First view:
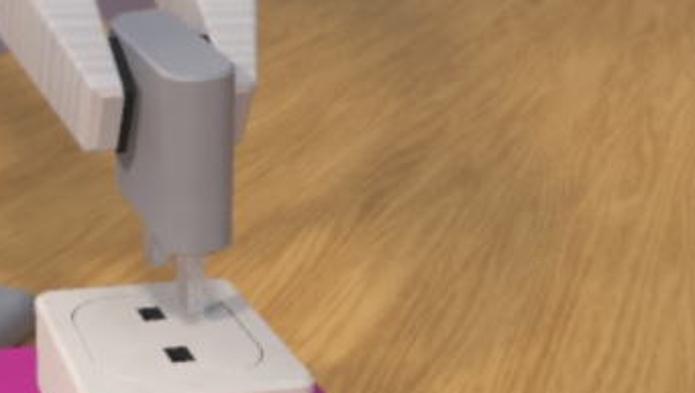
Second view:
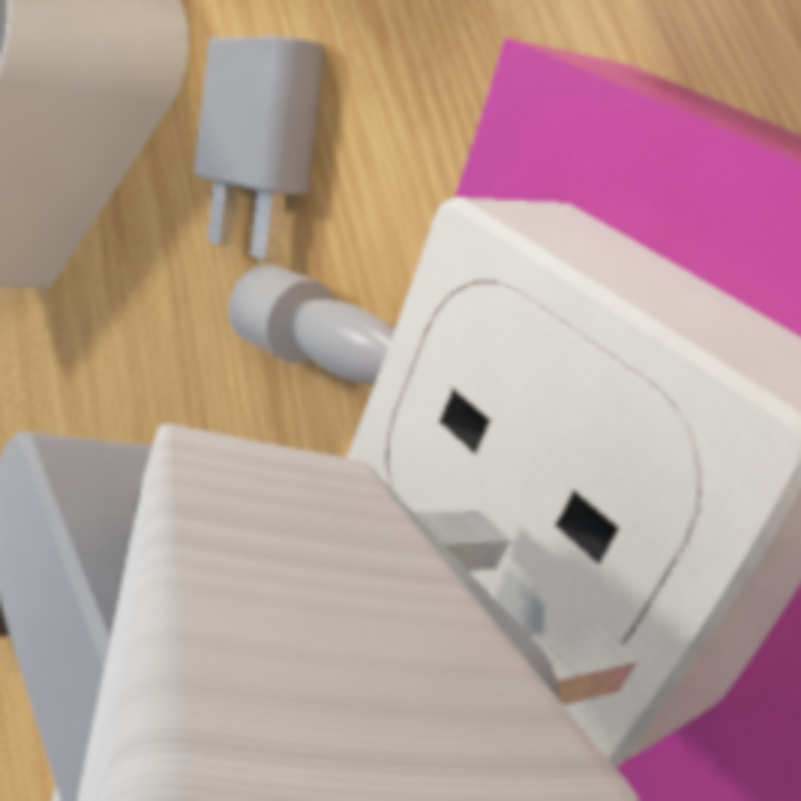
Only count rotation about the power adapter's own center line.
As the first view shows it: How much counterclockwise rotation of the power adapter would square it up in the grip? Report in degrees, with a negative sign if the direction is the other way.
-5
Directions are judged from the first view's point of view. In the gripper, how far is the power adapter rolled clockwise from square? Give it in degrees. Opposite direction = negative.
-5
